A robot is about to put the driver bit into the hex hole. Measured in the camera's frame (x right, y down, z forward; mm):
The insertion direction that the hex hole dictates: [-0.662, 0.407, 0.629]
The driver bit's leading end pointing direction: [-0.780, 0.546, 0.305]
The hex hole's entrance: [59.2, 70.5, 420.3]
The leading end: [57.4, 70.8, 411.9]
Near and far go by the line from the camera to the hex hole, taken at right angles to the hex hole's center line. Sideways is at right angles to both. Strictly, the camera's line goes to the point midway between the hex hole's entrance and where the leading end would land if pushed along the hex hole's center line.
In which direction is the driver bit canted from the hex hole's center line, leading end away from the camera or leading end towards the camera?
towards

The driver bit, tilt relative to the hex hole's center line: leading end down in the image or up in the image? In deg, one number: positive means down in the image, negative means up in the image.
+8.6

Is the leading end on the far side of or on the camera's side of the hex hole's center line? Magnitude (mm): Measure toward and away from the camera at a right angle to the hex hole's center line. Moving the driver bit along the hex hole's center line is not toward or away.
8 mm to the camera's side

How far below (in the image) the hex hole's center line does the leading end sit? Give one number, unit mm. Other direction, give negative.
+1
